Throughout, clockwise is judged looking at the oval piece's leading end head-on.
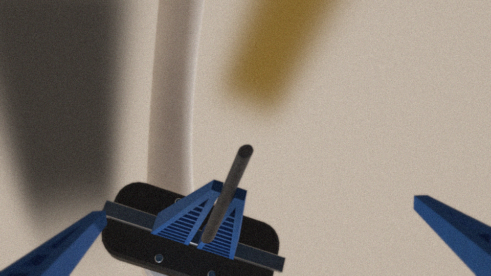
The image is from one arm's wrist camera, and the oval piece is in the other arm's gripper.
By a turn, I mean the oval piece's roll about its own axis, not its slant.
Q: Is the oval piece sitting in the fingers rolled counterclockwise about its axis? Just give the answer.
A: no
